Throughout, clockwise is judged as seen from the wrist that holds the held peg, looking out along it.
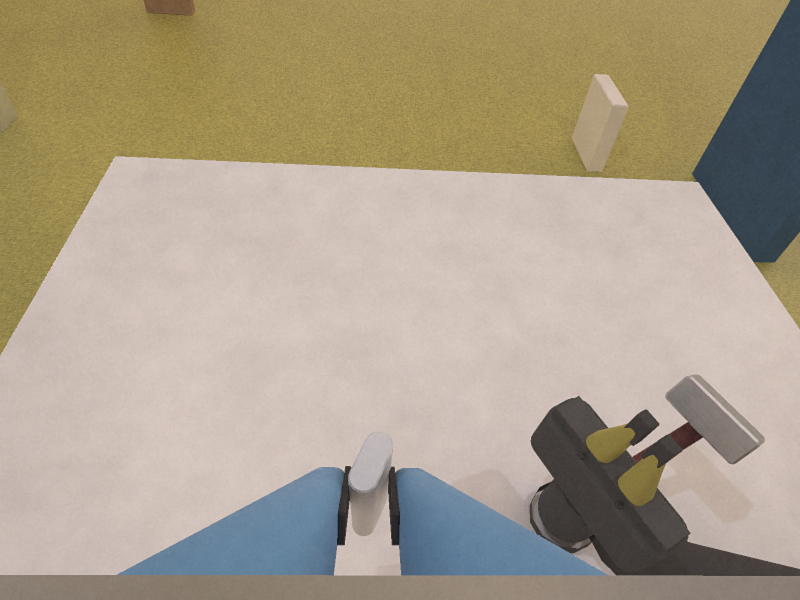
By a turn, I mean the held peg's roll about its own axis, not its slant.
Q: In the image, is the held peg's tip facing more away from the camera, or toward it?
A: away
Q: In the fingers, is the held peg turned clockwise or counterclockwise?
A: clockwise
